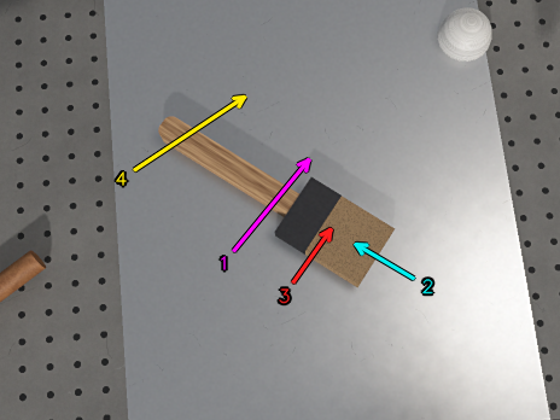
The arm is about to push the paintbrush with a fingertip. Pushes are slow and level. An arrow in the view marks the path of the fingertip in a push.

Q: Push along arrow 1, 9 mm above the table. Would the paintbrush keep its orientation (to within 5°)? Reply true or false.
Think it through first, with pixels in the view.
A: The push goes from (234, 250) to (308, 160).
In the view, it goes mostly up.
The center of mass is at (291, 205).
The push's line passes left of the center of mass.
Pushing up, left of the center of mass, turns it clockwise.
Answer: false
